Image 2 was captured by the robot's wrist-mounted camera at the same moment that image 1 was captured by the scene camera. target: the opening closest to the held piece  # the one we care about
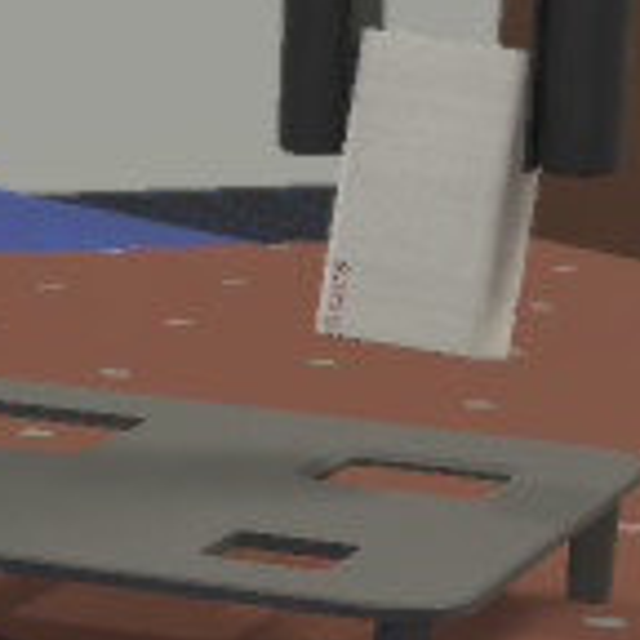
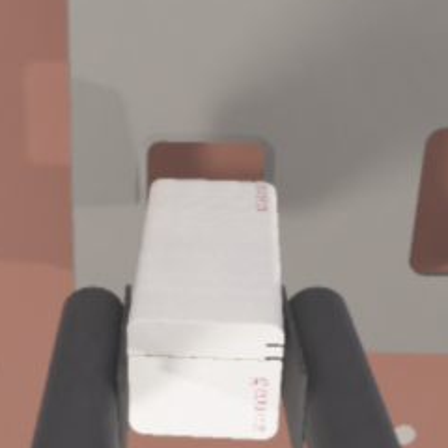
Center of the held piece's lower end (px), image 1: x=412, y=345
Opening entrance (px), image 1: x=412, y=471
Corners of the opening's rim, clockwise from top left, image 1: x=304, y=475, x=354, y=448, x=517, y=468, x=474, y=496
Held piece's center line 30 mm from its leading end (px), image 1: x=461, y=48
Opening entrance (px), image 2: x=204, y=198
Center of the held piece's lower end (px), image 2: x=211, y=233
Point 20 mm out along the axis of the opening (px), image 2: x=207, y=258
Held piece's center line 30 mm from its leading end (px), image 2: x=203, y=380
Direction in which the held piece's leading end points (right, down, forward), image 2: [0.07, -0.53, 0.85]
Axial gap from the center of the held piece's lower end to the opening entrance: 12.9 mm
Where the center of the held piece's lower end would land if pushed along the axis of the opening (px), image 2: x=209, y=196
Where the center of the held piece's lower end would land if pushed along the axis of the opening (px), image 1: x=403, y=471
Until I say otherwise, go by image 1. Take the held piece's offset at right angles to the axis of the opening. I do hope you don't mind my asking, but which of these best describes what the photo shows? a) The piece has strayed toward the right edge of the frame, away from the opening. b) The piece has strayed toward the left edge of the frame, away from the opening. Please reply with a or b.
b
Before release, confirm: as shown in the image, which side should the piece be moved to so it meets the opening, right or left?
Right
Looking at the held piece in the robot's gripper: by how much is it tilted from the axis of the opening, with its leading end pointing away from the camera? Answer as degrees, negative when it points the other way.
-7
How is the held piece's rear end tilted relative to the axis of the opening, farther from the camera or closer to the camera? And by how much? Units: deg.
Farther, 7 degrees
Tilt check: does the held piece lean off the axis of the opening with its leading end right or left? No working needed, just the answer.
Left
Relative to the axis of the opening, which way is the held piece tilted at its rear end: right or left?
Right
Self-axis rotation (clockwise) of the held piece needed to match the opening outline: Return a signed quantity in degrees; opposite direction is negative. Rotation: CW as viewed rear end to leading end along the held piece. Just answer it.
1
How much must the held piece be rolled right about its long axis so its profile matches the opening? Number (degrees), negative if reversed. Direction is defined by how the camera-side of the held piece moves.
-1
